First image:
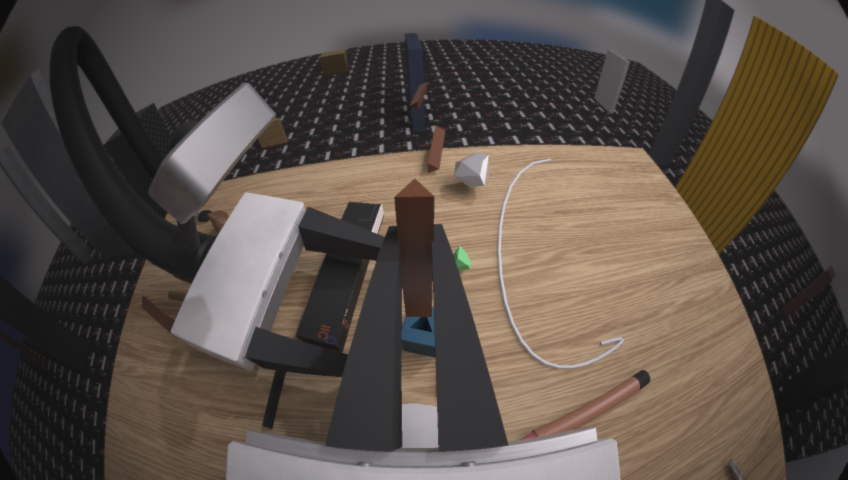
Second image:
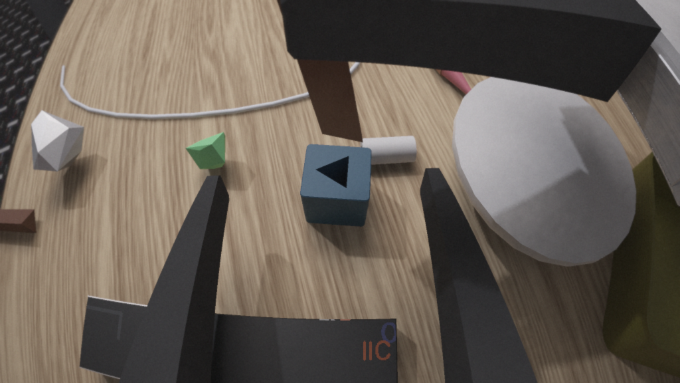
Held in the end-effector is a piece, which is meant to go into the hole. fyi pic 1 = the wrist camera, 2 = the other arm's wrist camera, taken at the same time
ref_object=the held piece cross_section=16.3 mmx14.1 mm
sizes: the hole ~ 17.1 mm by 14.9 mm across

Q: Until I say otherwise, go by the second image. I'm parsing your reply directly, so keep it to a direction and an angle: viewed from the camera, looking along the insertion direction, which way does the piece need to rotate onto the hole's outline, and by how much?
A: clockwise 14.2°
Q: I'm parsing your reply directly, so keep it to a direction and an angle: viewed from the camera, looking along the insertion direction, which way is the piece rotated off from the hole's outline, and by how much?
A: counterclockwise 14.2°
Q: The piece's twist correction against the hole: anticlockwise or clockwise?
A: The twist correction is clockwise.
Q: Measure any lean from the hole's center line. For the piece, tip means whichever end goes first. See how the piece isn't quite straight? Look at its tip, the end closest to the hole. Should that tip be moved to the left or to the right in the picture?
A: Left
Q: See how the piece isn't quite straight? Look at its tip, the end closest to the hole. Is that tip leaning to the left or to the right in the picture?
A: Right
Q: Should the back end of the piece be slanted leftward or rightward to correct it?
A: It should be slanted rightward.
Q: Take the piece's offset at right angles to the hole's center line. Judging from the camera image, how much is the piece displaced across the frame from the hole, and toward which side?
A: 3.6 mm toward the right
